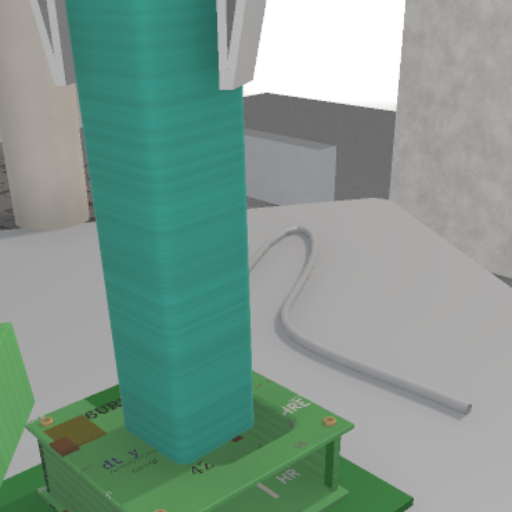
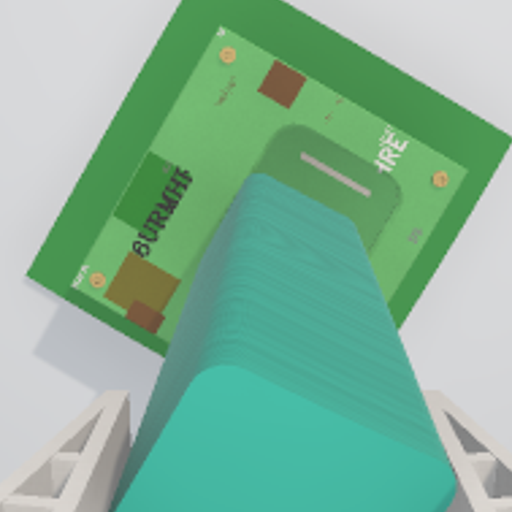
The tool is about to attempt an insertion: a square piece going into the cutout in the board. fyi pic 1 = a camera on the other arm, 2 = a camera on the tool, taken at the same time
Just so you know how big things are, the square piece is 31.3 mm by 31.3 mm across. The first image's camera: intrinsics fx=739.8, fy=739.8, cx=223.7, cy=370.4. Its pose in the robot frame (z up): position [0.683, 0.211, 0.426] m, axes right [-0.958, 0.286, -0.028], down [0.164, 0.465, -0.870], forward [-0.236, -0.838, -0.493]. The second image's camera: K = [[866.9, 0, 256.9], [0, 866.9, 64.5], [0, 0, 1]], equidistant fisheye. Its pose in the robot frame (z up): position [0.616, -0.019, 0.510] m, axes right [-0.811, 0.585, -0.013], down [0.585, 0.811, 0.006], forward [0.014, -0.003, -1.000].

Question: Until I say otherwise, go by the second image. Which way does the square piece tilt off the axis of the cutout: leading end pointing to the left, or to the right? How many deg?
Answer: Right, 0.8°
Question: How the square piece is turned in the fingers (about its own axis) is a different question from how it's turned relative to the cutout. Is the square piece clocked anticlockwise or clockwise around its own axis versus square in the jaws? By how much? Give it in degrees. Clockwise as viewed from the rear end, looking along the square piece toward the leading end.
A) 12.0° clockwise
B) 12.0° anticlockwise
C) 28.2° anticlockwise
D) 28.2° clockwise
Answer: D
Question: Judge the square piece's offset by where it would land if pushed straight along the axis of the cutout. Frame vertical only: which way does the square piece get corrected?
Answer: Toward the top
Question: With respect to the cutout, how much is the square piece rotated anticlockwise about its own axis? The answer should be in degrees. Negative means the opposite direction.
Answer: +2.1
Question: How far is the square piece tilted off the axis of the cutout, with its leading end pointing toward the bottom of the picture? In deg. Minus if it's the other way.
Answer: -1.2
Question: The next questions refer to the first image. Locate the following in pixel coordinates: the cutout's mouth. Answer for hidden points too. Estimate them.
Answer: (223, 421)
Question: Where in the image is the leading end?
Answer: (189, 424)
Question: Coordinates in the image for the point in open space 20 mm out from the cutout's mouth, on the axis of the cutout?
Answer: (221, 367)
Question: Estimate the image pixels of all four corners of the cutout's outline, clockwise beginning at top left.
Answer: (146, 419), (229, 381), (302, 422), (216, 468)
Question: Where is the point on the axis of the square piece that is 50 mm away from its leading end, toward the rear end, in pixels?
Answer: (176, 276)
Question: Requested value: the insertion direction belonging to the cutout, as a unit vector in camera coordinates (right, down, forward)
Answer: [0.03, 0.87, 0.49]
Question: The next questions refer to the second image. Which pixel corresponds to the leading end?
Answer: (277, 250)
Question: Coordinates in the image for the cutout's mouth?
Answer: (311, 214)
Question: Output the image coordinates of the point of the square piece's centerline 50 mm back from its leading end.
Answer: (276, 311)
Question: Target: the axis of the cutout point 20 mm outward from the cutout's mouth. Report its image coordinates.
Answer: (315, 230)
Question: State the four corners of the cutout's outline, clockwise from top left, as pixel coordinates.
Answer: (285, 118), (407, 189), (335, 307), (214, 239)
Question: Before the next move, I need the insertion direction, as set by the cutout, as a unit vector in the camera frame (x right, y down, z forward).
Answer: [0.01, -0.01, 1.00]
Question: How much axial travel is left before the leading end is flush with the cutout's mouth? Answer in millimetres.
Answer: 2.7 mm
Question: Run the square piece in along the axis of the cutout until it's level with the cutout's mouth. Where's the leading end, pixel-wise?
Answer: (277, 248)
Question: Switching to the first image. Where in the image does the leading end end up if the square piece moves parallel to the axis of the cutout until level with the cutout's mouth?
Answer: (189, 431)
